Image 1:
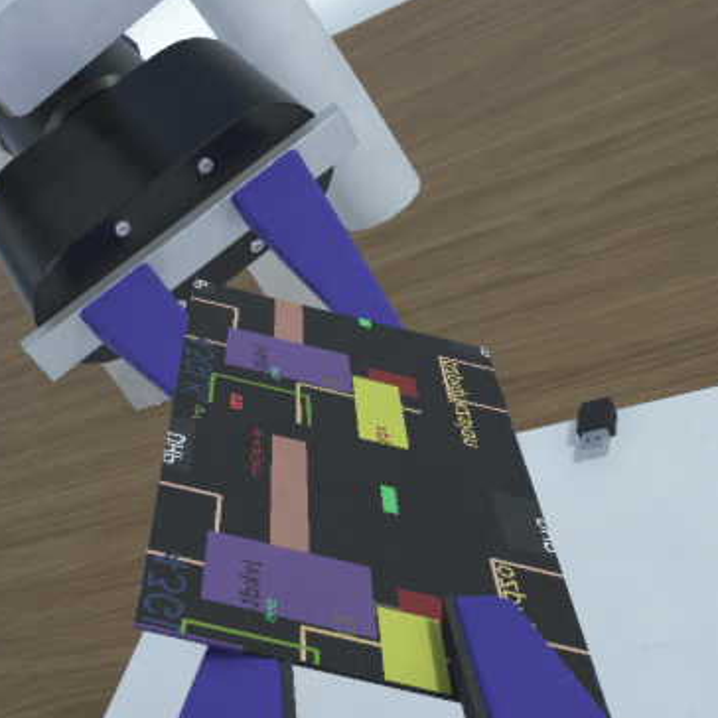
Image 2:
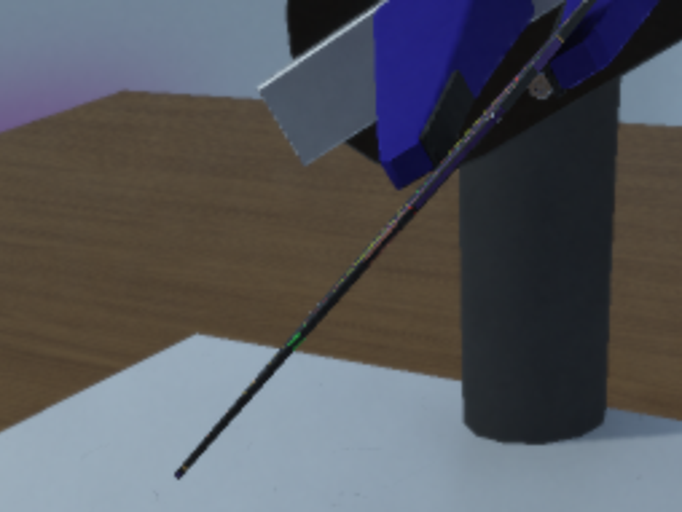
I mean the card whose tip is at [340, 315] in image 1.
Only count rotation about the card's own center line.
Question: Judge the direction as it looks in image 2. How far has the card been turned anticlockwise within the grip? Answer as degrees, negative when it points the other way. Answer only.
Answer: 17.4

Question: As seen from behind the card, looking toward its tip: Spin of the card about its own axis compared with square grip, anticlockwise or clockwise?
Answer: Clockwise

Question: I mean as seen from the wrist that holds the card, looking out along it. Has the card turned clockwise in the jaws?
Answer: Yes
